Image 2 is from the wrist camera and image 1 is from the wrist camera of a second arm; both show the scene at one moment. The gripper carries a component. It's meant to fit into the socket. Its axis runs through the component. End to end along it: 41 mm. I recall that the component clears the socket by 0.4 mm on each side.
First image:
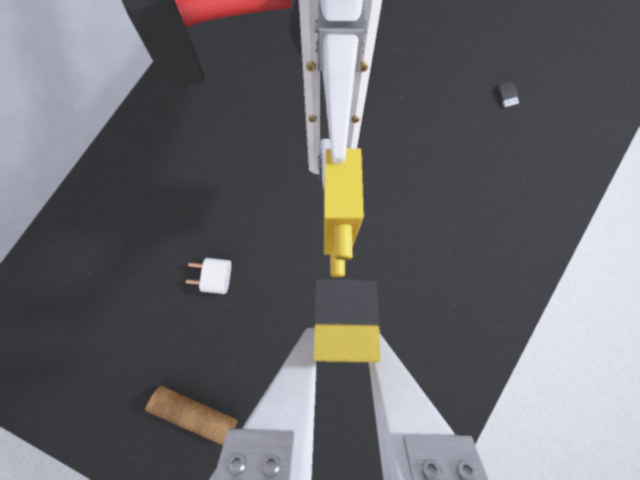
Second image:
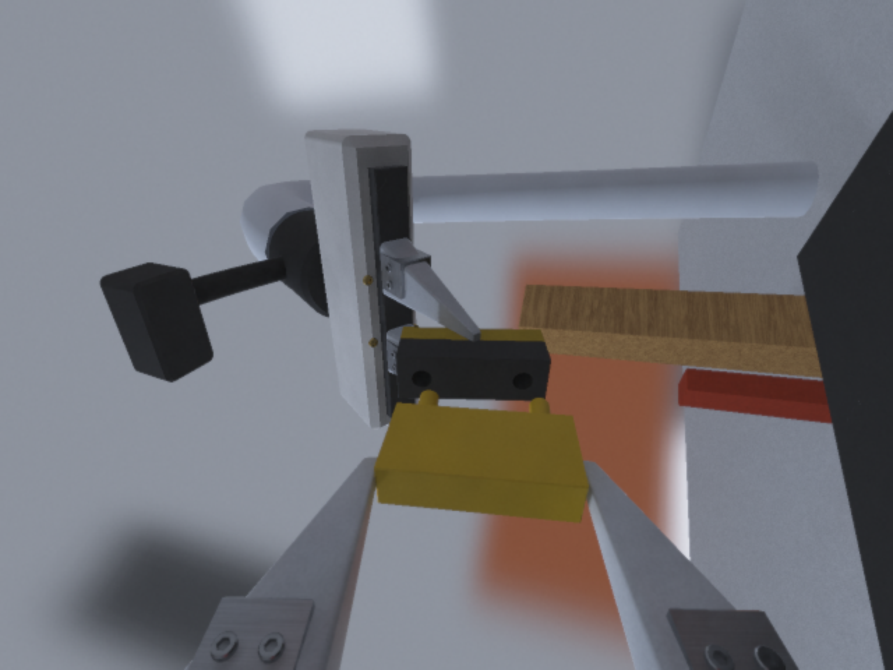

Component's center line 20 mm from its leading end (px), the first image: x=339, y=224
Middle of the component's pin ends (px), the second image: x=483, y=400
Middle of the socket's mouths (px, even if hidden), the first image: x=341, y=297
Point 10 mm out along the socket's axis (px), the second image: x=473, y=396
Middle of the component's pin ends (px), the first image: x=340, y=268
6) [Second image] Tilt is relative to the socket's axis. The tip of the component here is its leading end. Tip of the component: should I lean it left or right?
Left.
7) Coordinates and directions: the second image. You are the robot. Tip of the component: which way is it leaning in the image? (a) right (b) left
a
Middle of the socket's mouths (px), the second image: x=472, y=380
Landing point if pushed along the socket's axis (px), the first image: x=340, y=298
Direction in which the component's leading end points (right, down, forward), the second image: [0.12, -0.47, 0.87]
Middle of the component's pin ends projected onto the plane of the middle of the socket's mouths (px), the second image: x=482, y=379
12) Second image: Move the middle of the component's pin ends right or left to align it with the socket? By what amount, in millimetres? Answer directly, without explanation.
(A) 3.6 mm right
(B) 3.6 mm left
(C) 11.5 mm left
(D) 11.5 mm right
B
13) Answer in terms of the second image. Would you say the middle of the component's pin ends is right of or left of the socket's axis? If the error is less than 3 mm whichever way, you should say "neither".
Right
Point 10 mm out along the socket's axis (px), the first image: x=341, y=272
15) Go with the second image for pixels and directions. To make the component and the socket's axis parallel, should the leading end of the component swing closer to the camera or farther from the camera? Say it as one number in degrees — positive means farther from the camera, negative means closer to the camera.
-1
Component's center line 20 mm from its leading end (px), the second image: x=481, y=440
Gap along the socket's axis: 12.9 mm
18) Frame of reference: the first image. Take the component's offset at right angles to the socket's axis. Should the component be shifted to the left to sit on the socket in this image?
No
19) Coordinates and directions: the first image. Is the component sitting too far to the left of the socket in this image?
Yes
